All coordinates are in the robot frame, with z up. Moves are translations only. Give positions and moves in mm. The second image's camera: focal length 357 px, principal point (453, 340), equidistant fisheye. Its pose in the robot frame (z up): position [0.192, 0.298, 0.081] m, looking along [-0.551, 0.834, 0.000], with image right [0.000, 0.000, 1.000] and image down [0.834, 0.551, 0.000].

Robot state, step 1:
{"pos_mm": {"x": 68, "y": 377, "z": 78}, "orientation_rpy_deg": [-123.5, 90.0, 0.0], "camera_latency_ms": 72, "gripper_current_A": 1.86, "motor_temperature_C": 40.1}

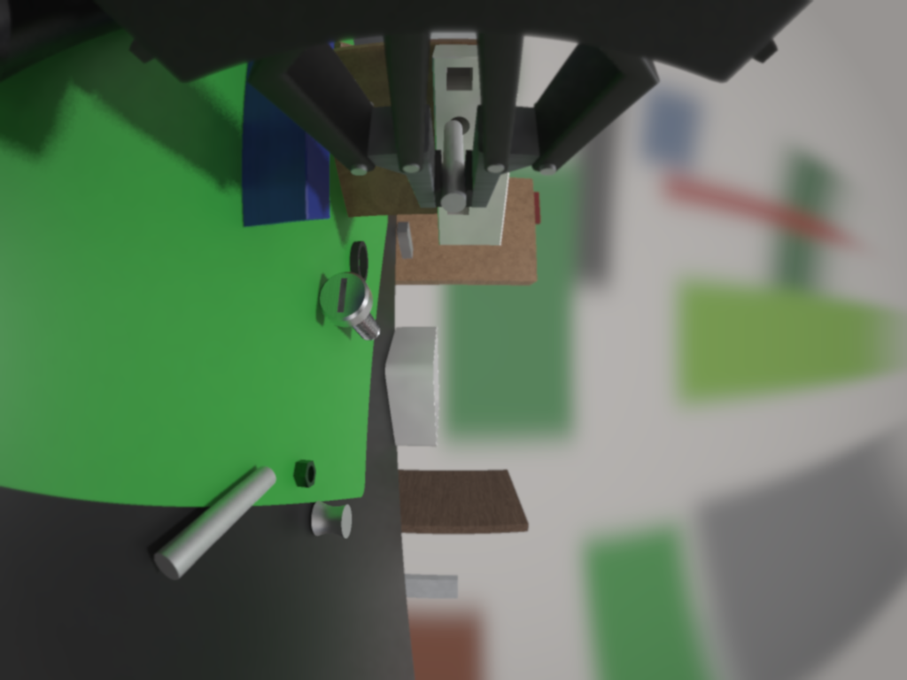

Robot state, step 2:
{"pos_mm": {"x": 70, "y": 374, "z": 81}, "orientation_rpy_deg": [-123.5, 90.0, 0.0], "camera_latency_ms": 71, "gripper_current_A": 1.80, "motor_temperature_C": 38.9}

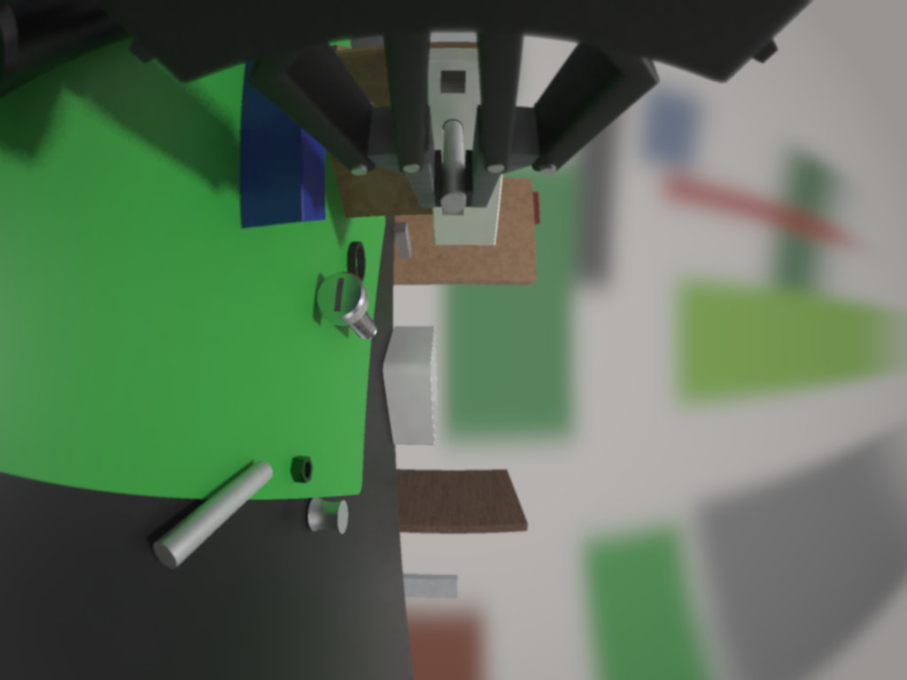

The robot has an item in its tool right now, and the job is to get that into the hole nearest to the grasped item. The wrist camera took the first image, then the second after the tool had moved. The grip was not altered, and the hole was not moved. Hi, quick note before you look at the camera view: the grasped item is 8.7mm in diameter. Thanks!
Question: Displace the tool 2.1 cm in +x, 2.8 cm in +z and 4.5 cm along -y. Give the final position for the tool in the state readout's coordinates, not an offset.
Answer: {"x": 91, "y": 329, "z": 109}
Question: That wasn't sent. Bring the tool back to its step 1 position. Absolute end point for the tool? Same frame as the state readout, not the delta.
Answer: {"x": 68, "y": 377, "z": 78}
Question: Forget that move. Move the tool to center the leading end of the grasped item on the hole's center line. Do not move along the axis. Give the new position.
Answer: {"x": 70, "y": 378, "z": 81}
